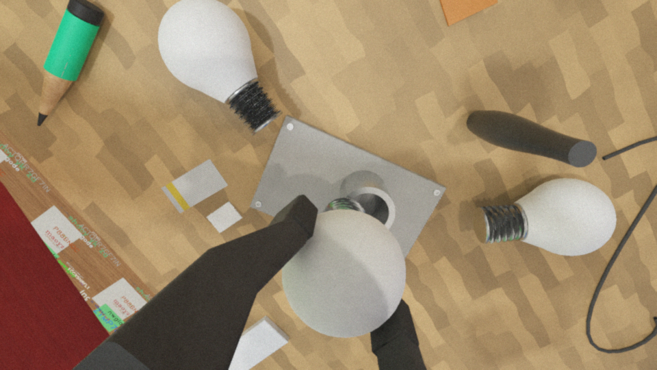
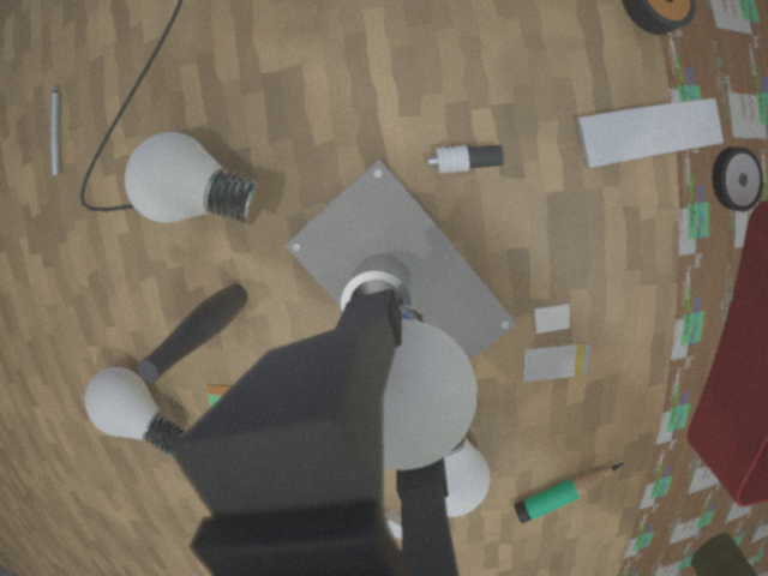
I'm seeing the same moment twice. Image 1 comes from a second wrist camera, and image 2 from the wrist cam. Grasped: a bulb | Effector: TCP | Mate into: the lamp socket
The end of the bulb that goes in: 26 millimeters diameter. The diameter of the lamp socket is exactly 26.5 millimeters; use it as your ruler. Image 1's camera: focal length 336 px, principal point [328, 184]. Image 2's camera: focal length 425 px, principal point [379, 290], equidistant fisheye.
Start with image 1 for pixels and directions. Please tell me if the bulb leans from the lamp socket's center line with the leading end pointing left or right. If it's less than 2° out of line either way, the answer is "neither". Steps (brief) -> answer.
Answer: Leading end at [343, 217]
50 mm back along its center line: [343, 261]
If it were straight, that would be at [346, 261]
The difference has a component of 2.7 px left
At about 2.26 px/mm, that's 2.7 / 2.26 = 1.2 mm
Its back end leans asin(1.2 / 50) = 1° that way, so its leading end points right
Final answer: neither

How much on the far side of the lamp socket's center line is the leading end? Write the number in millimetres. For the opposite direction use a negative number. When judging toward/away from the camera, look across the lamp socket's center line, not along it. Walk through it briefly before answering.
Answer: Image 1: leading end at [343, 217], lamp socket at [367, 213]
Image 2: leading end at [401, 329], lamp socket at [376, 305]
Let g be the gap along the axis, d the offset away from image 1's camera, and s the offset to the right in image 1
s ≈ -14.2 mm
In image 1 it looks -0.7 mm out along the axis: 0.39 g + 0.92 d + 0.08 s = -0.7
In image 2 it looks 8.1 mm out along the axis: 0.34 g - 0.94 d - 0.05 s = 8.1
Solving: g = 10.6 mm, d = -4.0 mm
Final answer: -4.0

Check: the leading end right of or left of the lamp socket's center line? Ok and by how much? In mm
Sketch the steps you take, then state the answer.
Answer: Leading end at [343, 217], lamp socket at [367, 213]
Gap along the axis ≈ 10.6 mm
Pushed straight in, it lands at [343, 210]
Its miss has a component of 23.2 px left
Scale that way ≈ 1.63 px/mm
Offset = 23.2 / 1.63 = 14.2 mm
Final answer: 14.2 mm left
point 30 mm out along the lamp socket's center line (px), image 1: [372, 235]
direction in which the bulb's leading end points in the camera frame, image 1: [0.05, -0.30, 0.95]
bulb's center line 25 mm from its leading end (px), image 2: [401, 353]
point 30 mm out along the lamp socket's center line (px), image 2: [370, 329]
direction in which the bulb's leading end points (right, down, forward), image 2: [0.05, -0.30, 0.95]
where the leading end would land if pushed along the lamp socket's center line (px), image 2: [401, 321]
